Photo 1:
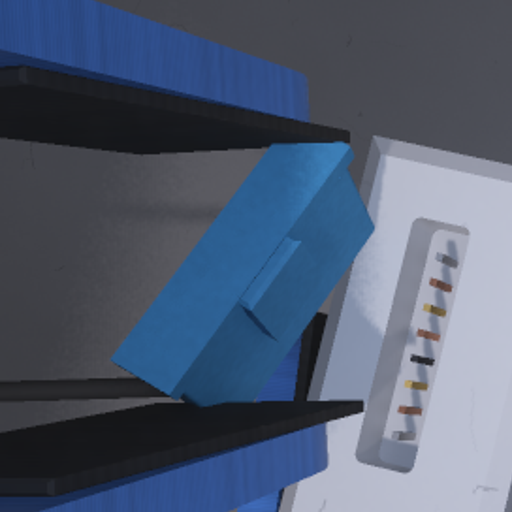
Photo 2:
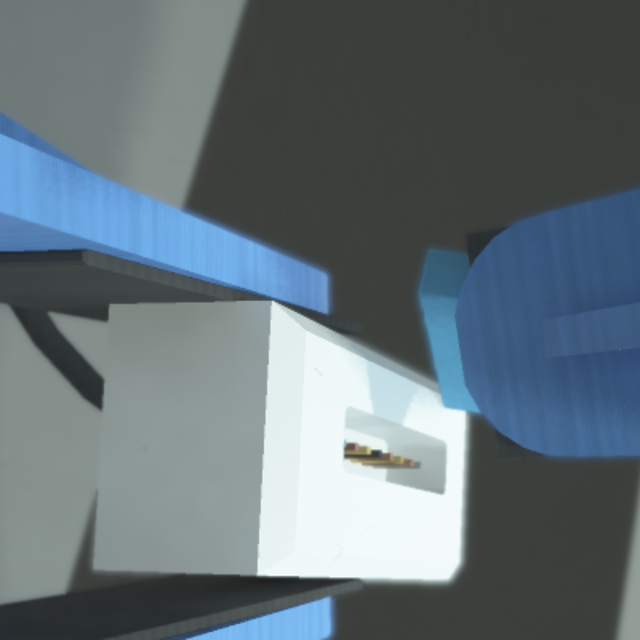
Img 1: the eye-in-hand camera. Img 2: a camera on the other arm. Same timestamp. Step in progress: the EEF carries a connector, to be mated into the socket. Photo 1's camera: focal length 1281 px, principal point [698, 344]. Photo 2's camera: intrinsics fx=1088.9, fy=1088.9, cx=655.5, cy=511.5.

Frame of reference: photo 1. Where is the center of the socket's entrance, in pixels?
[412, 344]

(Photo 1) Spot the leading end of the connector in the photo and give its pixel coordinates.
[284, 314]

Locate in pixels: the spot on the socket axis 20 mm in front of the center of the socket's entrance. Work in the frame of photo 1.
[335, 324]

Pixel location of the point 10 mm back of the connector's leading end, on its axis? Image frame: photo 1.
[256, 278]

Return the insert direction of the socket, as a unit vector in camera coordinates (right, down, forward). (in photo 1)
[0.08, 0.08, 0.99]

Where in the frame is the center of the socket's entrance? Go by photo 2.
[400, 455]

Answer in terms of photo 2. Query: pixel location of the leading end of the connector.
[436, 335]

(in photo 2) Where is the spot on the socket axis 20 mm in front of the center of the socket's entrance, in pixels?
[605, 456]

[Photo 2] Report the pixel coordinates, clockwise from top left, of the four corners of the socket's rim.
[345, 404], [447, 441], [445, 495], [342, 471]

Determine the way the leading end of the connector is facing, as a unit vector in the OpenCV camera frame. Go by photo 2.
[-0.99, -0.13, -0.04]

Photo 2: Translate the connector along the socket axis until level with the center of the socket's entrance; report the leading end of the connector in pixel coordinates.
[406, 335]

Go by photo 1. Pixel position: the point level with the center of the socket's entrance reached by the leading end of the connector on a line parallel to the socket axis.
[297, 317]

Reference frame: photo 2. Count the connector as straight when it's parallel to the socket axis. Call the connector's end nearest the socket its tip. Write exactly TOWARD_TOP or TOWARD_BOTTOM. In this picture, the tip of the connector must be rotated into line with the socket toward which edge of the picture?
TOWARD_BOTTOM

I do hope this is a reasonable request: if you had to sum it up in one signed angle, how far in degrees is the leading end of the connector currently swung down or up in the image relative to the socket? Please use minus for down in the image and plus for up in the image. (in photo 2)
+8.0°

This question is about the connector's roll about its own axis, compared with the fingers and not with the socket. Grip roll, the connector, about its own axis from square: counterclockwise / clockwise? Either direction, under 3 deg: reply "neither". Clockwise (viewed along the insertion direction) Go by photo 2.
Clockwise

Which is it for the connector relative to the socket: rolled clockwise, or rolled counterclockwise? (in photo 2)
Clockwise

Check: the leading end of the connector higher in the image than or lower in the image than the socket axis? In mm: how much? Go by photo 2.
11.4 mm higher

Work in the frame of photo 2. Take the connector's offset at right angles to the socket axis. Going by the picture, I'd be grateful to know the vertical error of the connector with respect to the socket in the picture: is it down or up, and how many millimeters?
Up, 11.4 mm

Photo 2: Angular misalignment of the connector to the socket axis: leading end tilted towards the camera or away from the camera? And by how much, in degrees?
12.1 deg towards

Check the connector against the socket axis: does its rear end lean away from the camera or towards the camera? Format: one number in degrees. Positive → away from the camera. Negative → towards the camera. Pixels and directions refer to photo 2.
12.1

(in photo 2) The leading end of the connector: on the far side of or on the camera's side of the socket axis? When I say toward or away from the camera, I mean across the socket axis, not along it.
Far side

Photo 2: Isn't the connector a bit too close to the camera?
No
